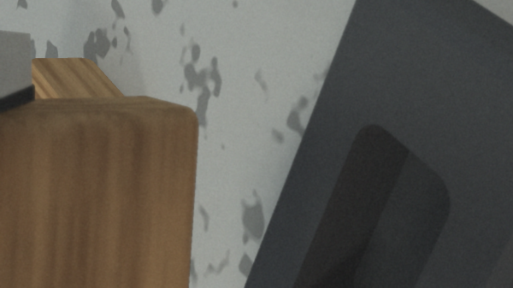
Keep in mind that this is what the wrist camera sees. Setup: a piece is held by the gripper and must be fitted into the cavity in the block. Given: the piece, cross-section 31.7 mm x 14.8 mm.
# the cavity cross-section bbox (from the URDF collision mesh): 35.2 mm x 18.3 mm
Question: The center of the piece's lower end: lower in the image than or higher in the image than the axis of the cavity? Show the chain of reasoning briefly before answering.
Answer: Leading end at (160, 228), cavity at (361, 258)
Gap along the axis ≈ 22.7 mm
Pushed straight in, it lands at (300, 201)
Its miss has a component of 69.5 px toward the top of the picture
Scale that way ≈ 7.27 px/mm
Offset = 69.5 / 7.27 = 9.6 mm
=> Higher
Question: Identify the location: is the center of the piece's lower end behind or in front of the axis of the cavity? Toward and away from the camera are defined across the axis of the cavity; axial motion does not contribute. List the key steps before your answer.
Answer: Leading end at (160, 228), cavity at (361, 258)
Gap along the axis ≈ 22.7 mm
Pushed straight in, it lands at (300, 201)
Its miss has a component of 48.7 px away from the viewer
Scale that way ≈ 4.81 px/mm
Offset = 48.7 / 4.81 = 10.1 mm
=> Behind
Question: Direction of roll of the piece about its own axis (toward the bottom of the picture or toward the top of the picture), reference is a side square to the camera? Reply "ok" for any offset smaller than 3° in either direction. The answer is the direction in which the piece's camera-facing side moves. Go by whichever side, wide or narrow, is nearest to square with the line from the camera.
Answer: Down
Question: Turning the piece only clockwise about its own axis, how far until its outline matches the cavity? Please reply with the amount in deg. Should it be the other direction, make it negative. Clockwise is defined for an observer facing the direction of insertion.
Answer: 24
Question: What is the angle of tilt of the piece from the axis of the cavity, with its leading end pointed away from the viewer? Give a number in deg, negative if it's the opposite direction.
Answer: -1
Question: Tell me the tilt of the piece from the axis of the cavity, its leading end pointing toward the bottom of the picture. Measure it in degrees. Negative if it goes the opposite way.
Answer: 1
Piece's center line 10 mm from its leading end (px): (79, 242)
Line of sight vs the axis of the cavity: 46°
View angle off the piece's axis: 61°
